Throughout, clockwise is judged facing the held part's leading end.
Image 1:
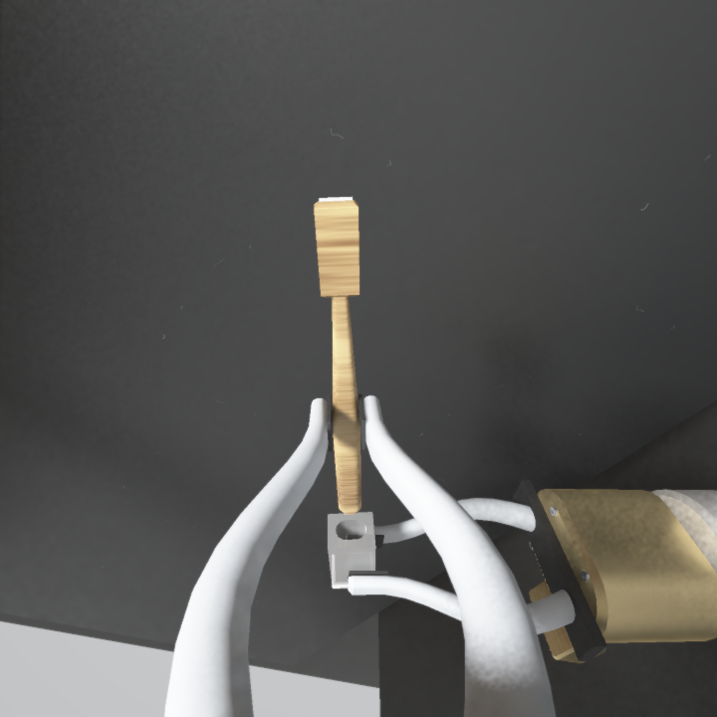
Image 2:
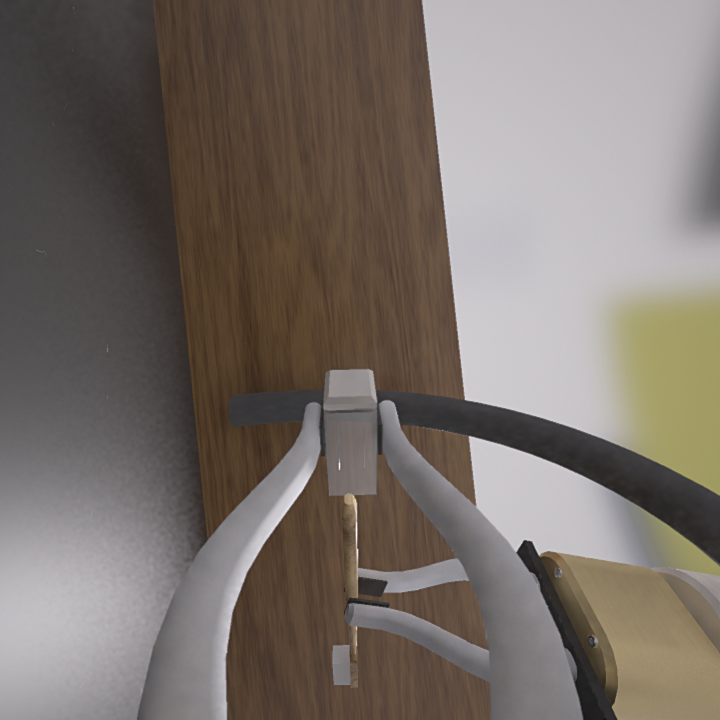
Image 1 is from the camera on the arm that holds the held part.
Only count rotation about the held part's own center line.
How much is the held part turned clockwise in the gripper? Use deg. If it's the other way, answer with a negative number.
0.0
